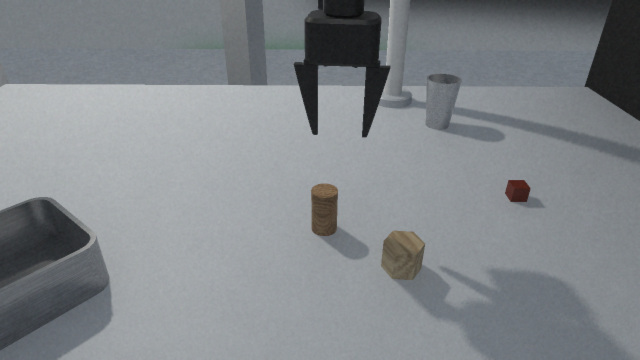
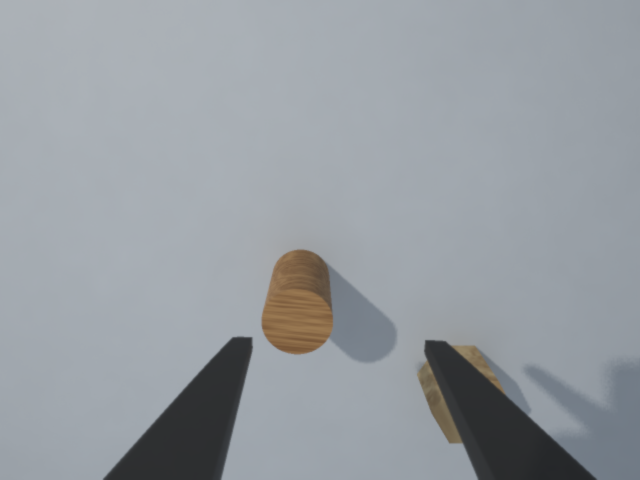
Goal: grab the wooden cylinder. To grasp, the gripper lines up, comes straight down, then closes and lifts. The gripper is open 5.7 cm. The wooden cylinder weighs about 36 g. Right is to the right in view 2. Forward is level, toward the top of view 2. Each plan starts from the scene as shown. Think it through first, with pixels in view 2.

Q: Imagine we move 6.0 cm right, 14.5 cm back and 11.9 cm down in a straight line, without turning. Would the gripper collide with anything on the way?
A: Path of the gripper's tip: (338, 344) to (416, 446)
Height above the table: 13.0 cm to 1.1 cm
After 15.0 cm, a finger hits the hexagonal block at (461, 437).
Answer: Yes

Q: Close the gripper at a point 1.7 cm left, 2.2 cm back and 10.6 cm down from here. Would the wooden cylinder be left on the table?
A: Open fingertips: (249, 283) and (349, 285)
Their height above the table: 2.5 cm
Way in: clear.
The fingers overlap it by 3.8 cm from their tips.
Width at the pads: 3.4 cm
Once gripped, the pads press on it head-on.
Weight: about 36 g
Center of mass: (299, 296), 0.4 cm horizontally from the middle of where it's gripped
The pads can hold that.
Answer: No.
